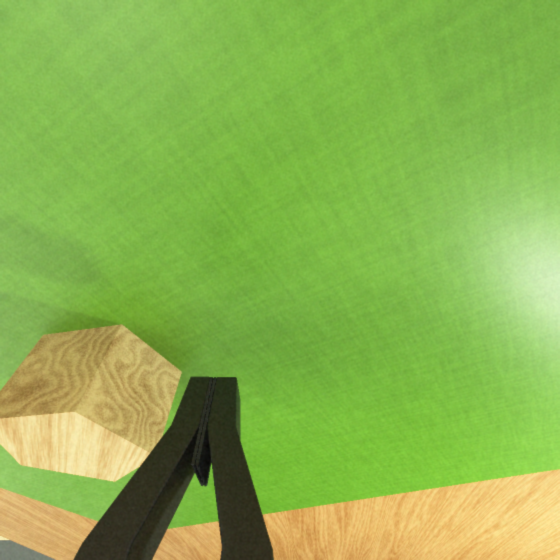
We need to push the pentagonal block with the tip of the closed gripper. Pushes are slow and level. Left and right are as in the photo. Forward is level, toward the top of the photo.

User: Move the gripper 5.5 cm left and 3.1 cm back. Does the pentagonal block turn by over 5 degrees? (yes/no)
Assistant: no

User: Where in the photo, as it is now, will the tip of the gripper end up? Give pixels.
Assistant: (97, 426)

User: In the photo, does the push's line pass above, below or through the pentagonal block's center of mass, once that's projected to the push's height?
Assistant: Through it

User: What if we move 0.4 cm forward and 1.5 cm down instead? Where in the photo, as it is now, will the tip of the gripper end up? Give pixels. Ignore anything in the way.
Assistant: (221, 351)

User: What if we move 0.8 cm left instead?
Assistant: (194, 388)
